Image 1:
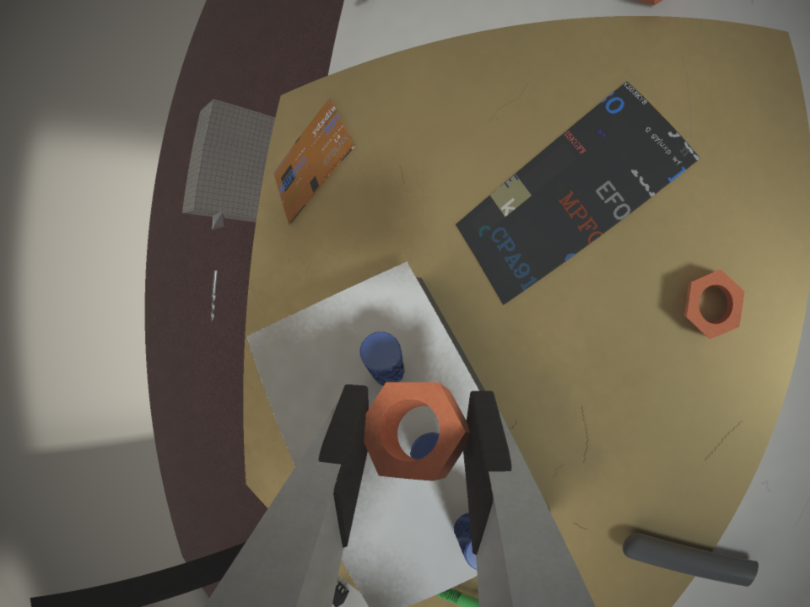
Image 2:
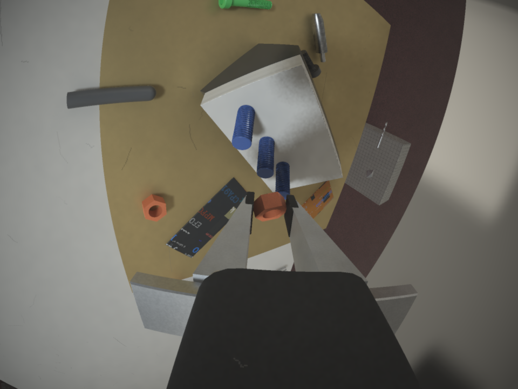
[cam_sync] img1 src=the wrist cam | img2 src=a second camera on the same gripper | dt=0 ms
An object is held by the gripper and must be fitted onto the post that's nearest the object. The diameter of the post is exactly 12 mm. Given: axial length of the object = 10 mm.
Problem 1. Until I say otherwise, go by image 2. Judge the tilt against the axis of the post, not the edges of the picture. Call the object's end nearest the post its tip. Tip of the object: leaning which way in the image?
Left
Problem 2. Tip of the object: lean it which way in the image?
Right
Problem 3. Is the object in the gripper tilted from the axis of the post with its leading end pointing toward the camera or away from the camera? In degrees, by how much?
Toward, 3°
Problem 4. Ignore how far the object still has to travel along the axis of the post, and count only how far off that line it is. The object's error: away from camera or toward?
Away from the camera.
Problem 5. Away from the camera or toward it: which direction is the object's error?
Away from the camera.
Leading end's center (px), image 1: (423, 433)
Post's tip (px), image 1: (432, 454)
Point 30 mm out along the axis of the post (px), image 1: (439, 460)
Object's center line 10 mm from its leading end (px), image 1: (409, 430)
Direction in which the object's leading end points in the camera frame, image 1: [0.33, 0.40, 0.85]
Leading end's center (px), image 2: (267, 200)
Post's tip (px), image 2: (265, 173)
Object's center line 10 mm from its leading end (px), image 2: (271, 213)
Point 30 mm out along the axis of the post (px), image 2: (262, 213)
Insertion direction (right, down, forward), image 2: [0.06, -0.85, 0.53]
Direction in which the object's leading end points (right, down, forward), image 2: [-0.25, -0.84, 0.48]
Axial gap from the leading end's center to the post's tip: 17.3 mm
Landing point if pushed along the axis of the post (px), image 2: (268, 178)
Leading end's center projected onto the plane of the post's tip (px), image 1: (422, 434)
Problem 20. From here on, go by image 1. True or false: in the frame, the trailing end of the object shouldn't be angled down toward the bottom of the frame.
False
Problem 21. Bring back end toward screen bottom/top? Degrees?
Toward screen bottom, 2°
